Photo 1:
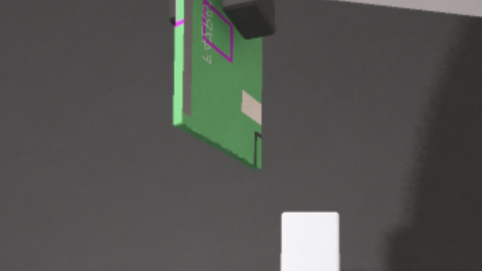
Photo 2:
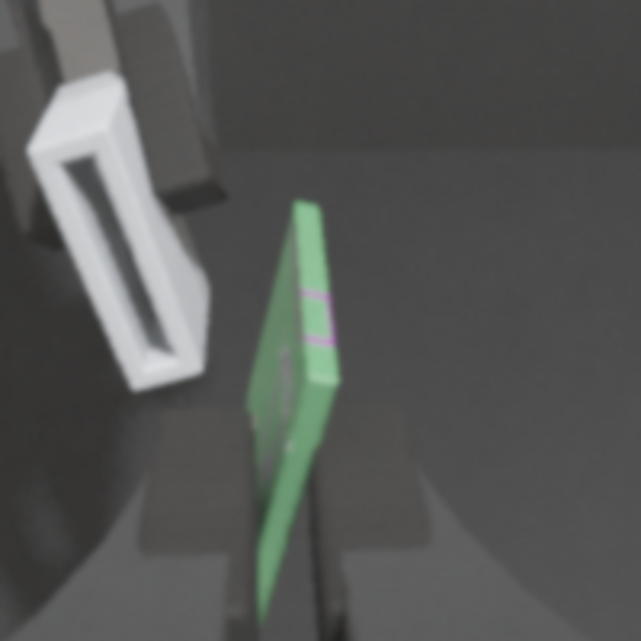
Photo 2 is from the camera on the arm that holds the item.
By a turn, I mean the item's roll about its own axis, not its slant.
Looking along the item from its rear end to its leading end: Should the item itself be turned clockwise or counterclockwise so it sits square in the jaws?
counterclockwise
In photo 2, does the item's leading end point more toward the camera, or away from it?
away
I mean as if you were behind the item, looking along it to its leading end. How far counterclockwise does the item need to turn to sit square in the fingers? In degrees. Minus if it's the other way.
15
